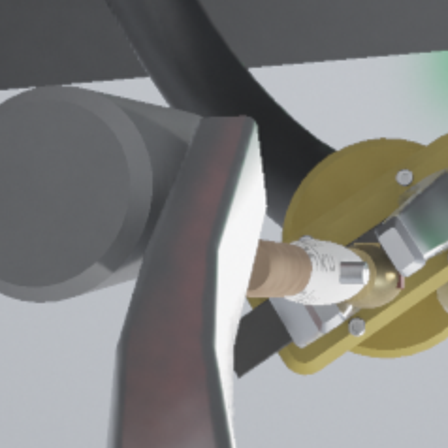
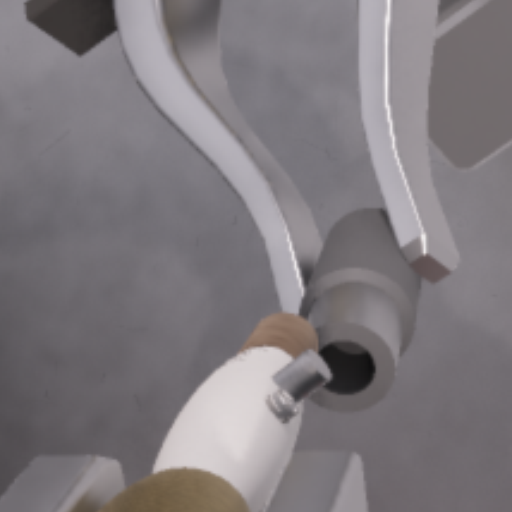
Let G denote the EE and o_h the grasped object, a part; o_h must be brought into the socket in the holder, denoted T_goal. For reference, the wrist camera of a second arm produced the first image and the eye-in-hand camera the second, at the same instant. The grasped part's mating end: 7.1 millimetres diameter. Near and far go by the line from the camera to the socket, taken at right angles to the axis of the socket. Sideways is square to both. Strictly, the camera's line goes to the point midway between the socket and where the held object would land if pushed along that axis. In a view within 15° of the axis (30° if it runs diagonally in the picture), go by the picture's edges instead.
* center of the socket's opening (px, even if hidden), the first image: (207, 186)
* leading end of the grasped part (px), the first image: (249, 267)
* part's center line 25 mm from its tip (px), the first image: (310, 271)
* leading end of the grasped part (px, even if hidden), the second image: (286, 341)
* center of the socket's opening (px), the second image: (344, 368)
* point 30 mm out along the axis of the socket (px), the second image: (308, 504)
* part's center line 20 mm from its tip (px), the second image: (256, 397)
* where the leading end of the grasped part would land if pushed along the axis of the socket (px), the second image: (303, 297)
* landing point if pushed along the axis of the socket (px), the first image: (222, 277)

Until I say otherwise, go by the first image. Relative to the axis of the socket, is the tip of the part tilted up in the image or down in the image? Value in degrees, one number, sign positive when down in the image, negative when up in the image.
-8

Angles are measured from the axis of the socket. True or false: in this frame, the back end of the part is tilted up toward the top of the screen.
False

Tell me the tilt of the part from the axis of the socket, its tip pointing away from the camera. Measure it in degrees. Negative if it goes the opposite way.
6

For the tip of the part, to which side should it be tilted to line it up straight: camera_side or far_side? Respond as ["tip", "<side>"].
["tip", "camera_side"]
